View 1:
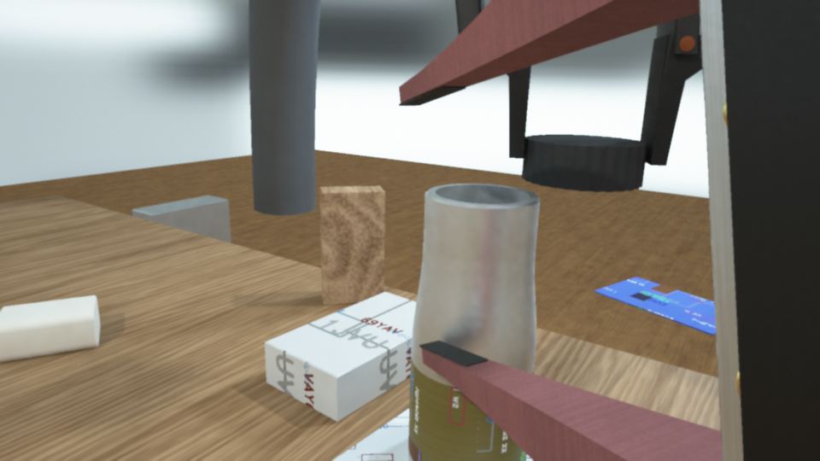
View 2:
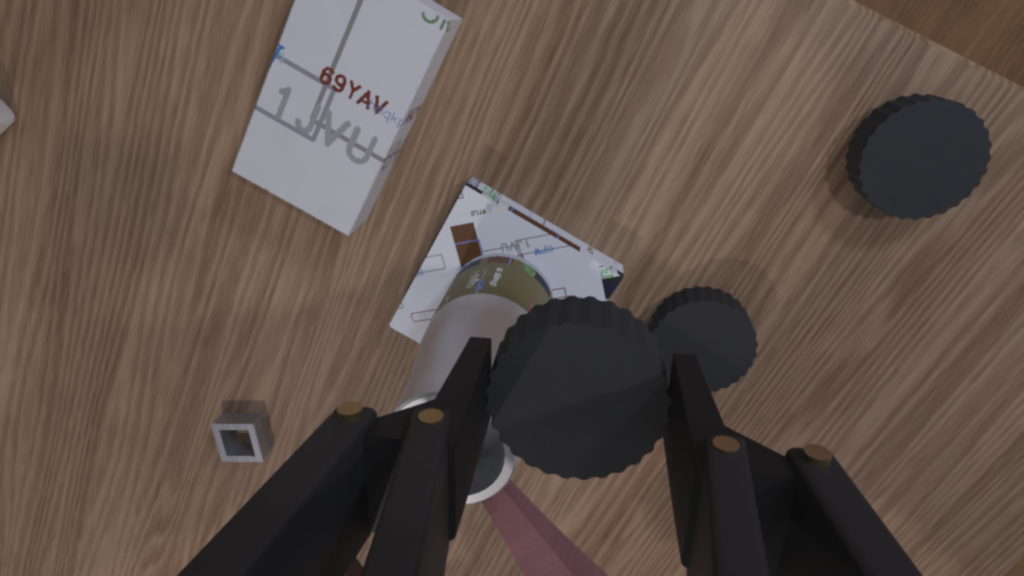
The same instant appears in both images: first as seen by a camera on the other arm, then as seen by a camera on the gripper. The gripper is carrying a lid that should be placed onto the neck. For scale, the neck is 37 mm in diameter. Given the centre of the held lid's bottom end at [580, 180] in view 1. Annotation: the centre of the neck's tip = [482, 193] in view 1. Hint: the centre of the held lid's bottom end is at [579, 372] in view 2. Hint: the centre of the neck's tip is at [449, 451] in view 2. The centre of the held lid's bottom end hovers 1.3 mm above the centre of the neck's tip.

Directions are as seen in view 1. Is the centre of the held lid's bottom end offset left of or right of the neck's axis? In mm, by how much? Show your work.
Leading end at [580, 180], neck at [482, 193]
Gap along the axis ≈ 1.3 mm
Pushed straight on, it lands at [580, 184]
Its miss has a component of 96.5 px right
Scale that way ≈ 2.98 px/mm
Offset = 96.5 / 2.98 = 32.4 mm
=> Right, 32.4 mm
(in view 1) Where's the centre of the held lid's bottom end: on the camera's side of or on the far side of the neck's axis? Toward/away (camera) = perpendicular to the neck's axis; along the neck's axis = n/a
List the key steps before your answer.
View 1: leading end at [580, 180], neck at [482, 193]
View 2: leading end at [579, 372], neck at [449, 451]
Let g be the gap along the axis, d the offset away from view 1's camera, and s the offset to the right in view 1
s ≈ 32.4 mm
In view 1 it looks 6.5 mm out along the axis: 0.98 g + 0.2 d - 0.02 s = 6.5
In view 2 it looks -27.9 mm out along the axis: 0.62 g - 0.76 d - 0.2 s = -27.9
Solving: g = 1.3 mm, d = 29.3 mm
=> Far side
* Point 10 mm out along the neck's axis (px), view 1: [483, 162]
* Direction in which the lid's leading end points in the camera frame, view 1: [-0.02, 0.96, 0.27]
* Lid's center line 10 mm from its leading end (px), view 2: [577, 394]
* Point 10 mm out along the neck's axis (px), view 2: [441, 475]
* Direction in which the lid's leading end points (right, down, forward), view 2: [0.13, -0.39, 0.91]
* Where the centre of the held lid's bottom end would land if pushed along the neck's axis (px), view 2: [579, 370]
